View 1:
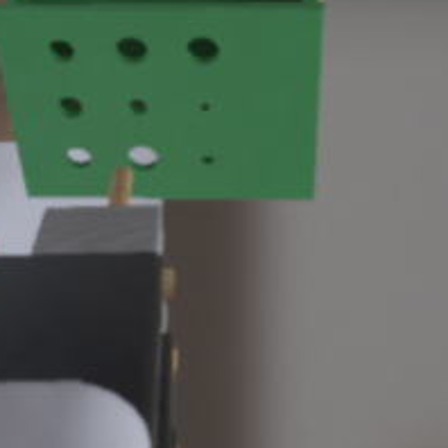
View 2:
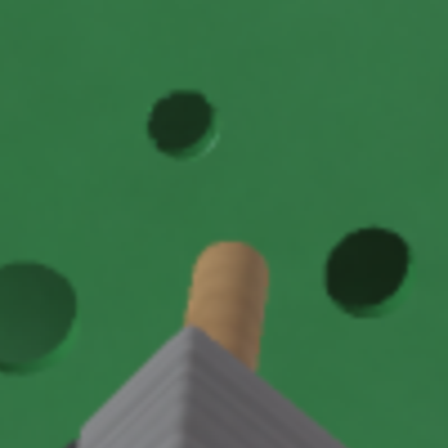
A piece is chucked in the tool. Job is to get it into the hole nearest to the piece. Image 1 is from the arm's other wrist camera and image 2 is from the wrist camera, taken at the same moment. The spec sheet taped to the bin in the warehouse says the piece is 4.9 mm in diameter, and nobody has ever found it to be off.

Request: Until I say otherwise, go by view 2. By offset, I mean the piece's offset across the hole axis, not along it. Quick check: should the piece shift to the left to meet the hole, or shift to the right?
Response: It should shift to the right.
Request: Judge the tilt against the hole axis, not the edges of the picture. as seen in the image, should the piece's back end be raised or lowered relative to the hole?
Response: it should be raised.
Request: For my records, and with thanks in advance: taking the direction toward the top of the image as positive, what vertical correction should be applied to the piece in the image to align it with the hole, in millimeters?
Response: +2.3 mm
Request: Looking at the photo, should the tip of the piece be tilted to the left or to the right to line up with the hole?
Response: To the left.
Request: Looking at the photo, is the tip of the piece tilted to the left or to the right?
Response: To the right.
